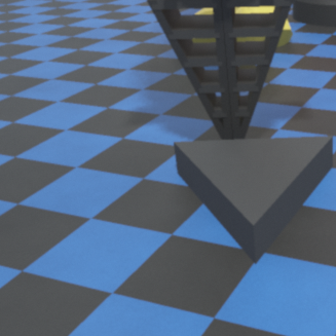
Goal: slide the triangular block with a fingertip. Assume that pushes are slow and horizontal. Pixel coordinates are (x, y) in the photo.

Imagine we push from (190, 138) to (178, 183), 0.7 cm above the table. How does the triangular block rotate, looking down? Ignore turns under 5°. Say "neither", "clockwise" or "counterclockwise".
counterclockwise
